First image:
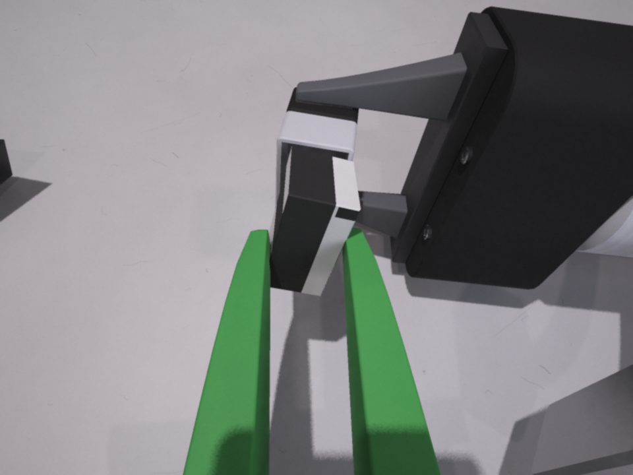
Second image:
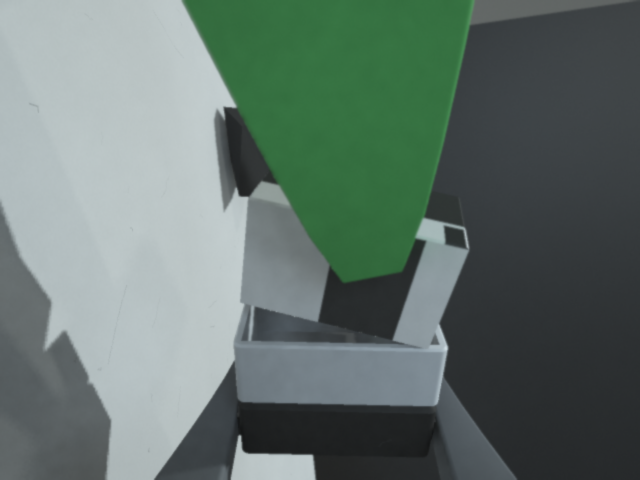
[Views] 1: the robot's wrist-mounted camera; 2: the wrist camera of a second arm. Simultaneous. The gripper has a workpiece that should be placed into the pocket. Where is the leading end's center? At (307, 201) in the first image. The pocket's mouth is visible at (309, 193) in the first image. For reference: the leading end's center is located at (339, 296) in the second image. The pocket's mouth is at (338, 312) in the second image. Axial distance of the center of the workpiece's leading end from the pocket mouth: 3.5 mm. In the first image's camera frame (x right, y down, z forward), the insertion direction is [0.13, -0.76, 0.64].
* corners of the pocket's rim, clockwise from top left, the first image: (281, 141), (349, 152), (332, 234), (278, 225)
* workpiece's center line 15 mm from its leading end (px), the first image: (306, 235)
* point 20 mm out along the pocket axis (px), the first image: (299, 244)
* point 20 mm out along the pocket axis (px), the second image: (343, 216)
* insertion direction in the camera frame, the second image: [-0.02, 0.90, 0.44]
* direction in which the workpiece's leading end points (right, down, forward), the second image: [-0.15, 0.83, 0.54]
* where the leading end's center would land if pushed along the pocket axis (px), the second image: (338, 311)
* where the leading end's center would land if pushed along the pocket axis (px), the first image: (308, 193)
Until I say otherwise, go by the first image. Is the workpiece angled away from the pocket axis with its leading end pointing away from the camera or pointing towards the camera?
away
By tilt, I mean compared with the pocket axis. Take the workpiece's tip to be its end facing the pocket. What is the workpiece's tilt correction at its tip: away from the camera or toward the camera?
The tip needs 8° toward the camera.
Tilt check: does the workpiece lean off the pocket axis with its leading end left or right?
left
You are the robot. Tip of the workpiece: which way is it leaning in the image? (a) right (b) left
b
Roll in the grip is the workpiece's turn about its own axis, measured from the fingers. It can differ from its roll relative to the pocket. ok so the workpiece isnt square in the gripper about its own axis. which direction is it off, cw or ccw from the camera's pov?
cw
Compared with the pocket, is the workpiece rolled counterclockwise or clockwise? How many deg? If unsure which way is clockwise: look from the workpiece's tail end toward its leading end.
9 deg clockwise
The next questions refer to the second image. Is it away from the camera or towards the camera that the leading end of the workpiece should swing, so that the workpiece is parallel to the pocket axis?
towards
